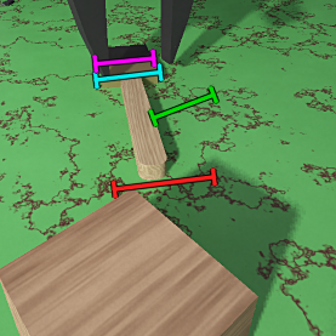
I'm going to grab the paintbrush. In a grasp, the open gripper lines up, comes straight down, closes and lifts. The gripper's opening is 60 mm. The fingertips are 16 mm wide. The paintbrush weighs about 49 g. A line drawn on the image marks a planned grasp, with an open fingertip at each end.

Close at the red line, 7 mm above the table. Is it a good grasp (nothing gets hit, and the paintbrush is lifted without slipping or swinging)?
No.
